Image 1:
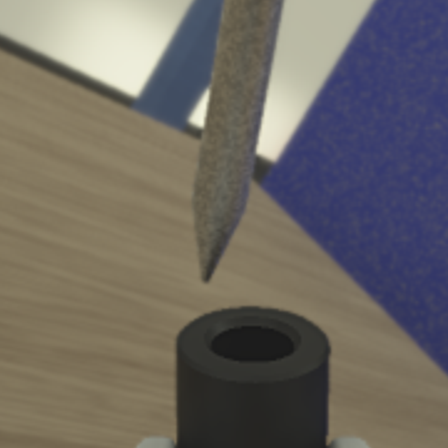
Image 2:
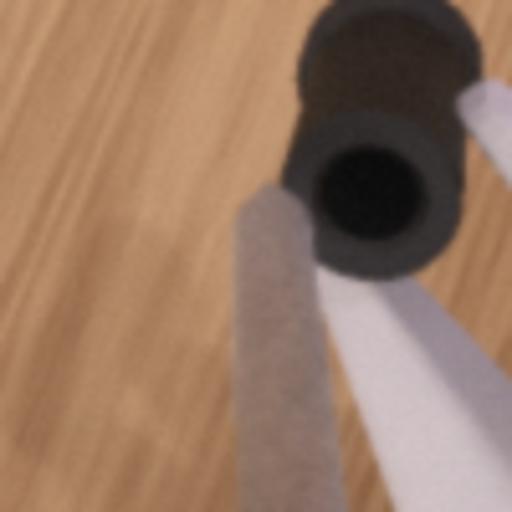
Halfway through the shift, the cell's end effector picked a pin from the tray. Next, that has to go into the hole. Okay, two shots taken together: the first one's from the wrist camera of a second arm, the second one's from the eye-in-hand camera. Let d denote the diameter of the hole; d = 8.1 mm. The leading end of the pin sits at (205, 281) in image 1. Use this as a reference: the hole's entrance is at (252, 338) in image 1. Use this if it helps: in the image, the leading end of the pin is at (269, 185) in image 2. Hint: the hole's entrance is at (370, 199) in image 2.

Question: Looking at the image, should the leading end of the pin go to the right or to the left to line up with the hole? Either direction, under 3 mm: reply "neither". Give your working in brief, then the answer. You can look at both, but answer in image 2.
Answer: Tip at (269, 185), hole at (370, 199)
Gap along the axis ≈ 3.1 mm
Pushed straight in, it lands at (274, 169)
Its miss has a component of 99.8 px to the left
Scale that way ≈ 12.48 px/mm
Offset = 99.8 / 12.48 = 8.0 mm
So: Right
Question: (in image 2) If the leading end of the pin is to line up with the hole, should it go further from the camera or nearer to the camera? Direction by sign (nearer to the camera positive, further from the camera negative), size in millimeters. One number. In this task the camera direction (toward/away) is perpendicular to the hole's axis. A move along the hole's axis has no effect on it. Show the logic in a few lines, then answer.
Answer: Image 2: tip at (269, 185), hole at (370, 199)
Image 1: tip at (205, 281), hole at (252, 338)
Let g be the gap along the axis, d the offset away from image 2's camera, and s the offset to the right in image 2
s ≈ -8.0 mm
In image 2 it looks 0.3 mm out along the axis: 0.43 g + 0.9 d + 0.06 s = 0.3
In image 1 it looks 5.6 mm out along the axis: 0.89 g - 0.31 d - 0.34 s = 5.6
Solving: g = 3.0 mm, d = -0.6 mm
So: -0.6
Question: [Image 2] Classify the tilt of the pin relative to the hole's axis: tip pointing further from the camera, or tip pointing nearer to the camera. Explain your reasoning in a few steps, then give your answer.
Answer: Tip at (269, 185)
30 mm back along its center line: (280, 361)
If it were straight, that would be at (205, 392)
The difference has a component of 44.2 px nearer to the camera
At about 14.58 px/mm, that's 44.2 / 14.58 = 3.0 mm
Its back end leans asin(3.0 / 30) = 6° that way, so its tip points further from the camera
So: Further
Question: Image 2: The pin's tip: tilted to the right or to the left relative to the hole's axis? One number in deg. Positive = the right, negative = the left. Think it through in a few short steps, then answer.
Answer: Tip at (269, 185)
30 mm back along its center line: (280, 361)
If it were straight, that would be at (205, 392)
The difference has a component of 66.7 px to the right
At about 16.48 px/mm, that's 66.7 / 16.48 = 4.0 mm
Its back end leans asin(4.0 / 30) = 8° that way, so its tip points to the left
So: -8
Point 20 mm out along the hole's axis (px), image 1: (254, 137)
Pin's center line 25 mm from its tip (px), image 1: (246, 46)
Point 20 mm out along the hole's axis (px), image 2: (349, 324)
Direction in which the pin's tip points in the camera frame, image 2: [-0.05, -0.18, 0.98]
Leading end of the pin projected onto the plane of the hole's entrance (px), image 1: (205, 309)
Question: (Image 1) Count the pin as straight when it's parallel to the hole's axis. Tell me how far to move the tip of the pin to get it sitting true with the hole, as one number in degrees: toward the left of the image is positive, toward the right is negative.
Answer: -9°
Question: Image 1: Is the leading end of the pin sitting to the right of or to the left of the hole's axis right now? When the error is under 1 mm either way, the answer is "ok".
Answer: Left
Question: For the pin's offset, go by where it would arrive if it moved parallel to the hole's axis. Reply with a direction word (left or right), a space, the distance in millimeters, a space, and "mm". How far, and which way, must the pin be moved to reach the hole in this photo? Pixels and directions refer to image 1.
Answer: right 4.8 mm
